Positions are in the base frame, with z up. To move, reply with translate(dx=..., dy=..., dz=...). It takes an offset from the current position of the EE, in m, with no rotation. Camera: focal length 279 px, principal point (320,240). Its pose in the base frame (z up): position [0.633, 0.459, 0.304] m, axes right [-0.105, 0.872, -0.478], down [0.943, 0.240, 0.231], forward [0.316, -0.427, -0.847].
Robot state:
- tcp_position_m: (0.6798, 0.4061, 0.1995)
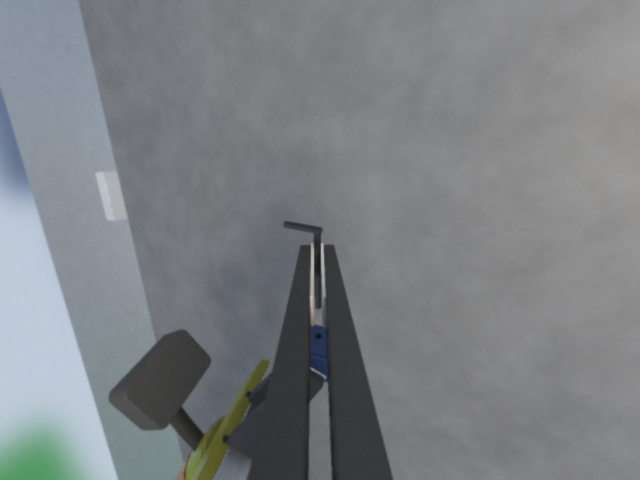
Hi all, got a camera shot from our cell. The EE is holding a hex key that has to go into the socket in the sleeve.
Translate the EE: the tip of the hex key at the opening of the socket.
translate(dx=0.0194, dy=0.0000, dz=-0.0044)
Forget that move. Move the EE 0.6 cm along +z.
translate(dx=0.0000, dy=0.0000, dz=0.0060)
